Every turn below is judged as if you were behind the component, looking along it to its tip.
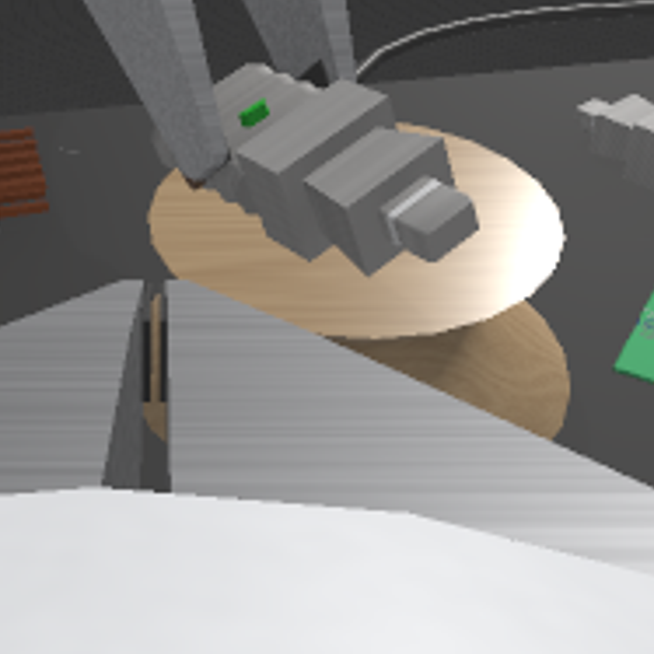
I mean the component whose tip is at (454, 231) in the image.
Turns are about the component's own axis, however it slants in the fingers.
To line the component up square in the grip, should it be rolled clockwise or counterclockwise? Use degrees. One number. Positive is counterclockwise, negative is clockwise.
28
